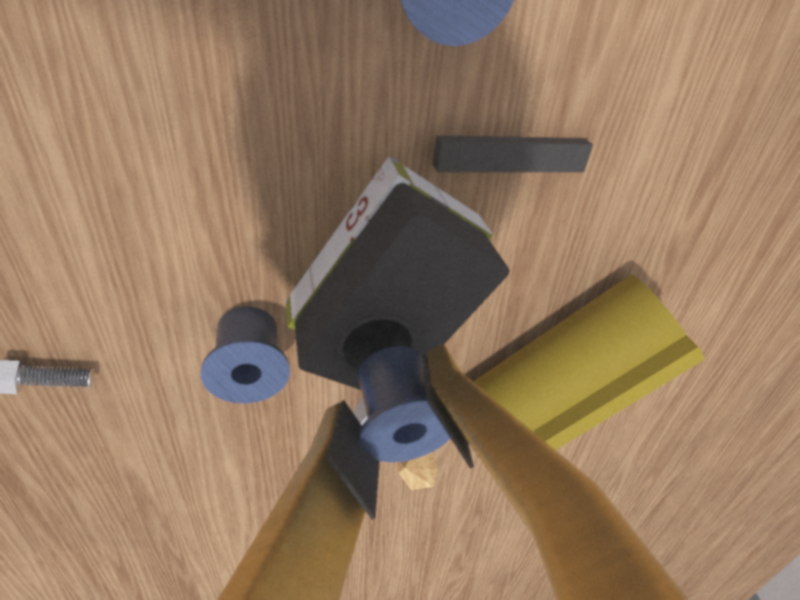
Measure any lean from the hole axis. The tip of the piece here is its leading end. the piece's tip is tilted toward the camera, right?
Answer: yes

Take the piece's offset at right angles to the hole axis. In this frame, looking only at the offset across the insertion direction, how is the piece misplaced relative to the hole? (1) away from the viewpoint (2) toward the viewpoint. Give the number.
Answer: 1

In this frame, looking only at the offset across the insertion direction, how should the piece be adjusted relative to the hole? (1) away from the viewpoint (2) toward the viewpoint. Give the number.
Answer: 2

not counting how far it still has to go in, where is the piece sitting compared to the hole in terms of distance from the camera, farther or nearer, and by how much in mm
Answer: farther, 7.6 mm

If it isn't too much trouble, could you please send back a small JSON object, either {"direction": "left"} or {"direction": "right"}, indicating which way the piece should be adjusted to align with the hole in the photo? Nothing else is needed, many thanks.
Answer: {"direction": "left"}

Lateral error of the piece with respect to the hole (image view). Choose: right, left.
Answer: Right

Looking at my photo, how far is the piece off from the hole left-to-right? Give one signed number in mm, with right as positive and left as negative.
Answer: +2.4 mm
